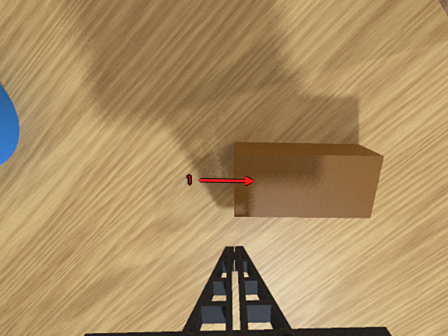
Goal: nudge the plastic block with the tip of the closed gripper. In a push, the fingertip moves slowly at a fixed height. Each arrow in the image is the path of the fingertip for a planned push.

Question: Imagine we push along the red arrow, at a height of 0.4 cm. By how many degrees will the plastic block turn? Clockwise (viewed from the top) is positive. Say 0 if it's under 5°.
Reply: 0
